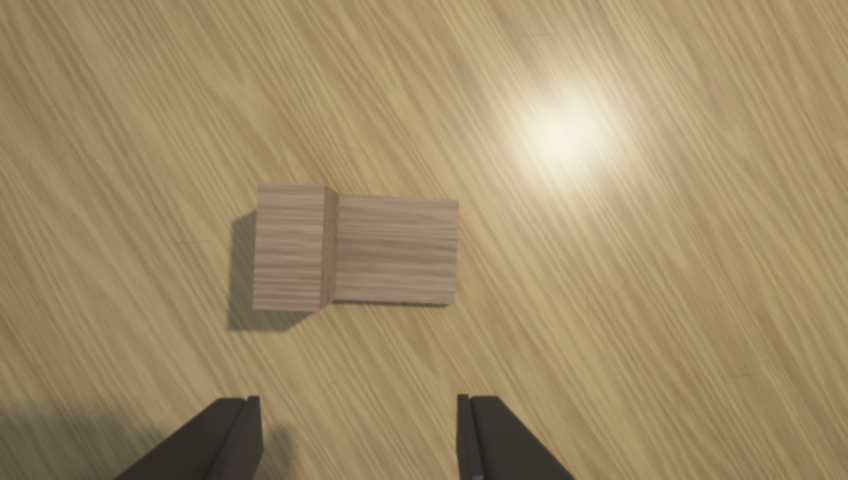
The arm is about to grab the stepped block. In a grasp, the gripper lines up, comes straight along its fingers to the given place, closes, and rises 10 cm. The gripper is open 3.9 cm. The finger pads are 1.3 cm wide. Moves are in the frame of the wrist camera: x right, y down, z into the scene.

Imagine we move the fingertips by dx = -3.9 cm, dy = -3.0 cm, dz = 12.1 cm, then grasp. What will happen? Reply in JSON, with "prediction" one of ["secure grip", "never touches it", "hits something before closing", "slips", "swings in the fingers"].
{"prediction": "secure grip"}
